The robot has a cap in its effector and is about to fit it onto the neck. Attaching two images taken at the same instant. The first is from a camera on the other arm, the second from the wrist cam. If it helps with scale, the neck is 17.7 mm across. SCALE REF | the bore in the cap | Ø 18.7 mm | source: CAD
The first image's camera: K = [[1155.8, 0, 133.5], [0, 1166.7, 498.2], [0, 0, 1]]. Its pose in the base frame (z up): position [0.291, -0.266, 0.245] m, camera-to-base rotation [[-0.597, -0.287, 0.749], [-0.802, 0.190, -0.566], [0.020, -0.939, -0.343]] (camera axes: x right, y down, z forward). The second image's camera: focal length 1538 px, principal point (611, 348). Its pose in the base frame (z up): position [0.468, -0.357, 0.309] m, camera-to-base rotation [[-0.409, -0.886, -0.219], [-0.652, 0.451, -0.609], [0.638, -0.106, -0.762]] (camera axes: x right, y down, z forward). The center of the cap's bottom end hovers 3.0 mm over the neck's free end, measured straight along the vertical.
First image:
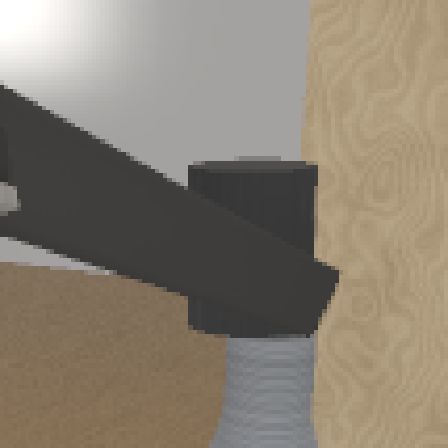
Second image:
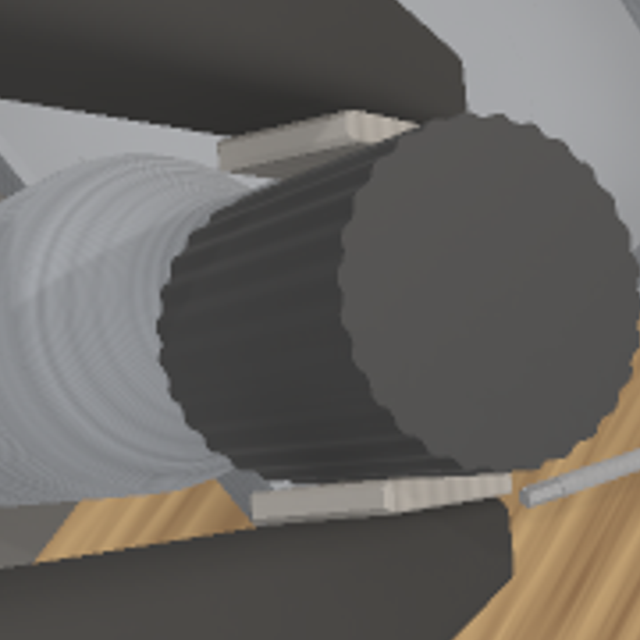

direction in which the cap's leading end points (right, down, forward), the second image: [-0.61, 0.09, 0.79]
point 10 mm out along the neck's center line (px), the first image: (275, 280)
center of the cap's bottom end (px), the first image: (249, 323)
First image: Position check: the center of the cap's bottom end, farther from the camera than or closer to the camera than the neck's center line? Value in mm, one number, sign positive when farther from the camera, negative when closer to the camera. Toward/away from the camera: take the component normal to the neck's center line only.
-8.0
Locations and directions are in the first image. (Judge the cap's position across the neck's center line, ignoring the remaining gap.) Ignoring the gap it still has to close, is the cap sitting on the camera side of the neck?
Yes
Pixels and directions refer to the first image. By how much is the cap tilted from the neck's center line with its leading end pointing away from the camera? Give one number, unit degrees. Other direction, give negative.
+1
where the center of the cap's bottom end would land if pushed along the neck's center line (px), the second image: (282, 340)
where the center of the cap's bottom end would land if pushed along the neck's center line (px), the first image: (248, 339)
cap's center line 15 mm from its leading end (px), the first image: (251, 243)
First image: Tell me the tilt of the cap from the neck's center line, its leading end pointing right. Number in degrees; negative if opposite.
+2
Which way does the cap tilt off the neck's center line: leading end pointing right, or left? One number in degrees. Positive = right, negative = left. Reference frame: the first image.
+2
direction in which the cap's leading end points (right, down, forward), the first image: [0.02, 0.93, 0.36]
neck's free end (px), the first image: (272, 331)
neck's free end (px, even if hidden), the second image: (348, 264)
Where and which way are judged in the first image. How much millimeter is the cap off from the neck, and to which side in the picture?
4.5 mm to the left
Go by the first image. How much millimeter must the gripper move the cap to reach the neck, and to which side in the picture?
4.5 mm to the right
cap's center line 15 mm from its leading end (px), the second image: (393, 315)
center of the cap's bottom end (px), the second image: (299, 336)
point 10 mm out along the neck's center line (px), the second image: (413, 246)
